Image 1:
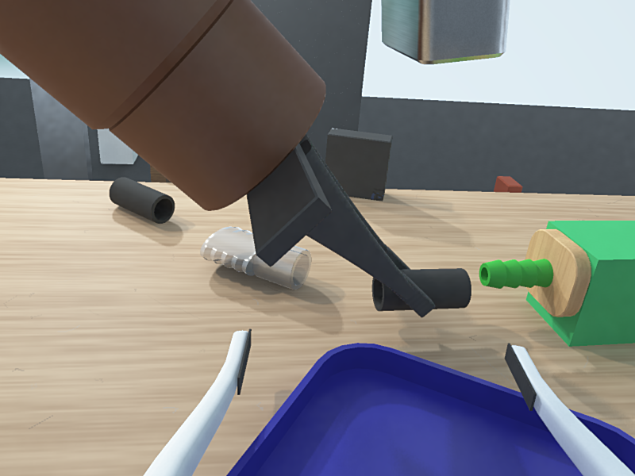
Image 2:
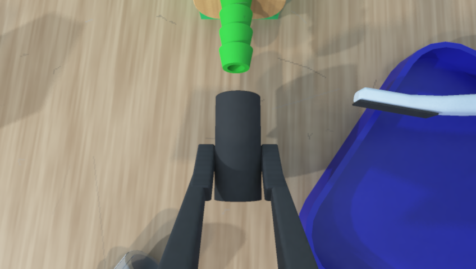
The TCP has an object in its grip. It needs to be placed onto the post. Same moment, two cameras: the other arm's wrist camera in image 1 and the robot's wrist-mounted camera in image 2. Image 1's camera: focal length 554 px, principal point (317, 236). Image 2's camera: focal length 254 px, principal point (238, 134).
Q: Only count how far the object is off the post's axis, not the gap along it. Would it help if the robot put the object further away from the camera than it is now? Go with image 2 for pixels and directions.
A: No

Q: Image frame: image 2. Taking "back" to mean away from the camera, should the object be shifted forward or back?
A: forward

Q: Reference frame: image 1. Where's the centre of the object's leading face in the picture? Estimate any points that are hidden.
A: (462, 288)

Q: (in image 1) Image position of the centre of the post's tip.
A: (484, 274)

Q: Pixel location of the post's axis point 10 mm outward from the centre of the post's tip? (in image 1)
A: (462, 275)

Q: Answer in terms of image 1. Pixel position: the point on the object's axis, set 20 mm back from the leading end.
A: (418, 289)

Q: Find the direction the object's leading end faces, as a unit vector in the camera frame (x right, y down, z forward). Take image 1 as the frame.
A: [0.98, -0.01, 0.19]

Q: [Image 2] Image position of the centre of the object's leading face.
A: (238, 97)

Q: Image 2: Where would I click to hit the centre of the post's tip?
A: (236, 68)

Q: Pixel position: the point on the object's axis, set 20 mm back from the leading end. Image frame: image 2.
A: (238, 149)

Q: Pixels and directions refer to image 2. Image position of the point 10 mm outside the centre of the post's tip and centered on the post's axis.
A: (235, 94)

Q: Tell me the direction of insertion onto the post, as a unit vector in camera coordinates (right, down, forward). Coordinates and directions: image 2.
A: [0.00, -0.99, 0.15]

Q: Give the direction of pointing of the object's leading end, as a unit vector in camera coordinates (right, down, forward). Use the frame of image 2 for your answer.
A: [0.00, -0.99, 0.15]

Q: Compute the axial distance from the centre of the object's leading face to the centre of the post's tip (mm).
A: 9 mm

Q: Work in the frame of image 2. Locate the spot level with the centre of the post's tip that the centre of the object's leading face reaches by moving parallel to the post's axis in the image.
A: (238, 74)

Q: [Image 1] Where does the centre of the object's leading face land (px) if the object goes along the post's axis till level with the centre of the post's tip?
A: (482, 287)
